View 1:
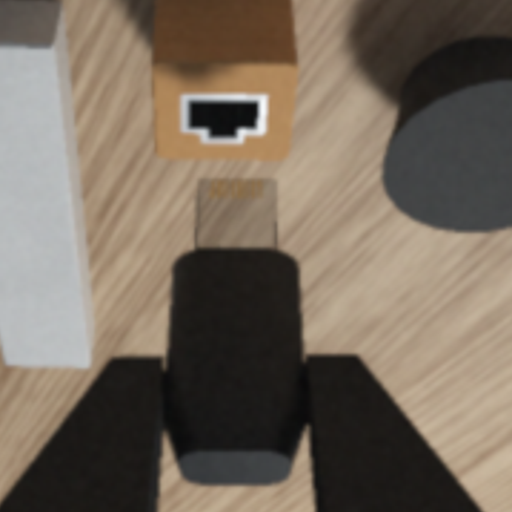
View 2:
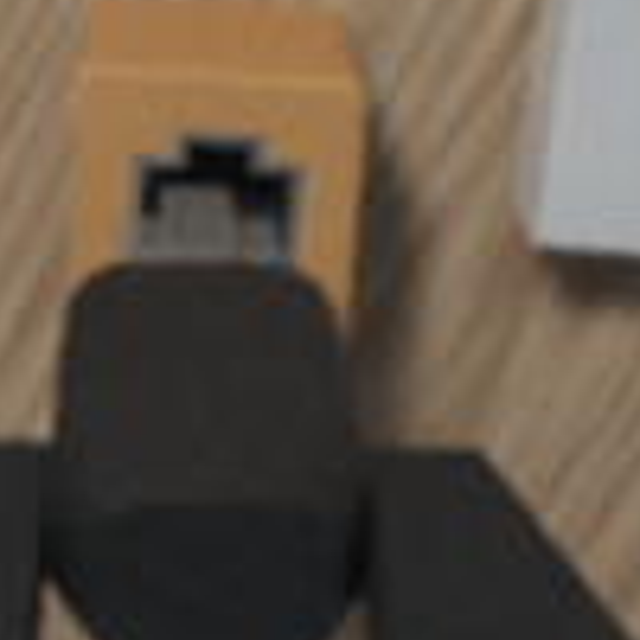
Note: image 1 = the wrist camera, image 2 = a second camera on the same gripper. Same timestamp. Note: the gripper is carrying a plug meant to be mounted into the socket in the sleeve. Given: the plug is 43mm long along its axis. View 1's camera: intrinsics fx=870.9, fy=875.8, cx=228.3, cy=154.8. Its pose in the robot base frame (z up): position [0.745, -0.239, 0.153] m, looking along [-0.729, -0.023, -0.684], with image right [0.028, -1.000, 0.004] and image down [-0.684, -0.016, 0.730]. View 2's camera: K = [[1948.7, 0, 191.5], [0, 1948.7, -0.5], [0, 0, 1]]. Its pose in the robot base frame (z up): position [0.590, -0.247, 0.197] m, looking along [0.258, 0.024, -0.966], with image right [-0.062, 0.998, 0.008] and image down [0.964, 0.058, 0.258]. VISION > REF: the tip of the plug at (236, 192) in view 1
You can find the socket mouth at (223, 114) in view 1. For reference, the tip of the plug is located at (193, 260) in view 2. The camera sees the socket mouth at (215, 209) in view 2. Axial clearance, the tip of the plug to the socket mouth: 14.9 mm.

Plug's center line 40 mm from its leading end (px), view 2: (210, 557)
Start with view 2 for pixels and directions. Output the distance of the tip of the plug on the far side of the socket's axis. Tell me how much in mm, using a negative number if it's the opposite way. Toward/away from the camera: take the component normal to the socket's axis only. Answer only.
-2
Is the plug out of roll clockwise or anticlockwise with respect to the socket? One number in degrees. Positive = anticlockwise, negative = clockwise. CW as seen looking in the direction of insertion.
2
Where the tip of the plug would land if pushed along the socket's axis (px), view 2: (191, 187)
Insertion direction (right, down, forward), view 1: [0.00, -0.73, 0.68]
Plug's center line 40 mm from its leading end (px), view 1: (234, 445)
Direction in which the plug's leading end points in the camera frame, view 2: [-0.02, -0.26, 0.97]
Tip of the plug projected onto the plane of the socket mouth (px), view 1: (235, 122)
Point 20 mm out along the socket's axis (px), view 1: (223, 210)
